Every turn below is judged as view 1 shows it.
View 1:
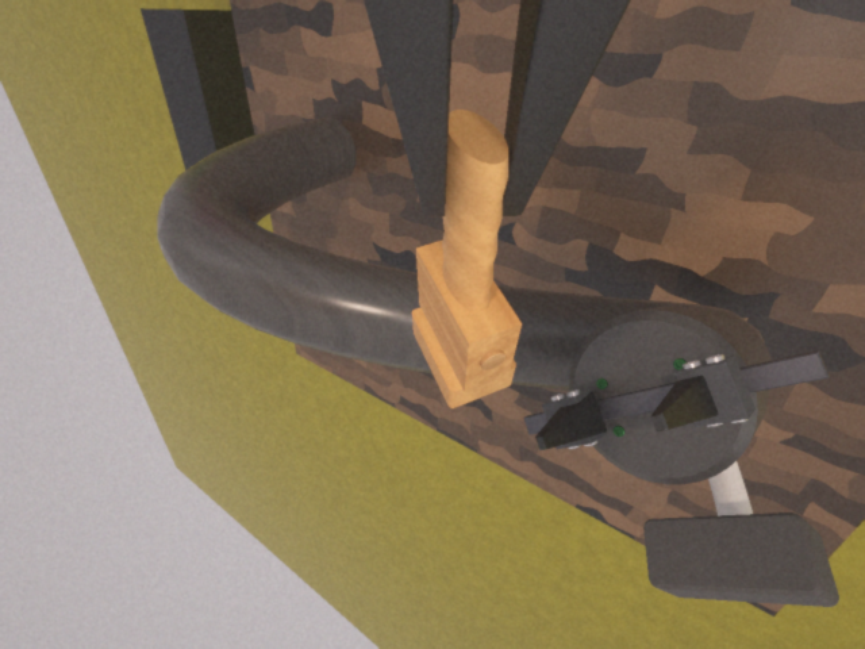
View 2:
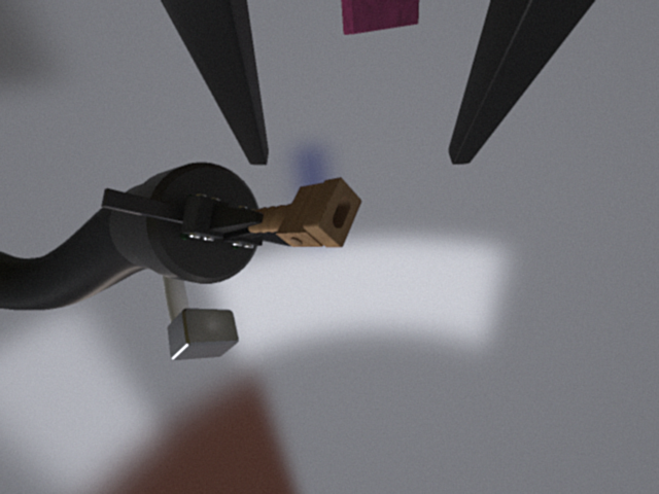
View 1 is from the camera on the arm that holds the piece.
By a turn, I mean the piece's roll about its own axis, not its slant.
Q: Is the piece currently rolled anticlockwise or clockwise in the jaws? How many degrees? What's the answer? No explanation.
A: 22° anticlockwise
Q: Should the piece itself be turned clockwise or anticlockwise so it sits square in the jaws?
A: Clockwise
